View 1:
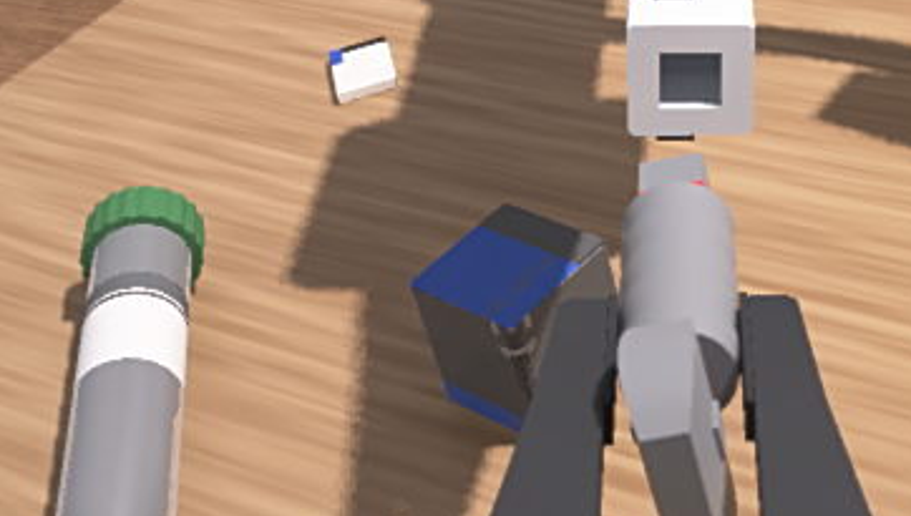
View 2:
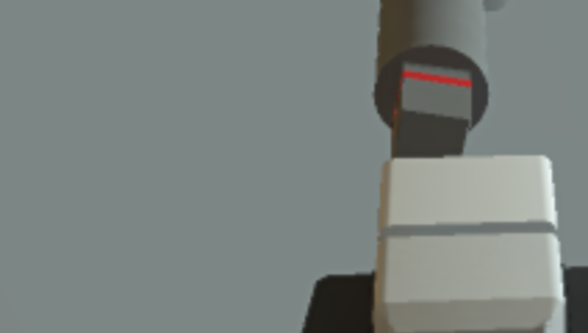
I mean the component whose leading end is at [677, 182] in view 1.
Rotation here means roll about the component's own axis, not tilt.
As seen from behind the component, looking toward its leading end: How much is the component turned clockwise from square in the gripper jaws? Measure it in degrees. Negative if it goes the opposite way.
-12

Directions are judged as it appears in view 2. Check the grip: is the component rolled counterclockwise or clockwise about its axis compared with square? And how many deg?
clockwise, 12 deg

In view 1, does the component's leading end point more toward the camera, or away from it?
away

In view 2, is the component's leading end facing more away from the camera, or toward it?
toward
